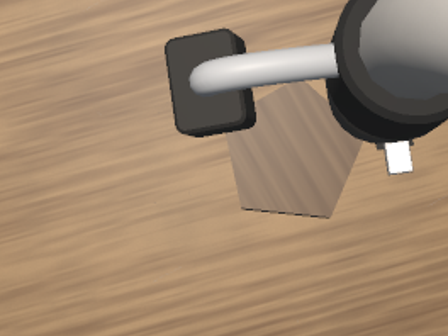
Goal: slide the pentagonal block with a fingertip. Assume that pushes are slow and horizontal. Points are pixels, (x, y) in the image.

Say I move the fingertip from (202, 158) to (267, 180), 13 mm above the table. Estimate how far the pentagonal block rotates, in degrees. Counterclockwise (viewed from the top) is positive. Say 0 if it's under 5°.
15
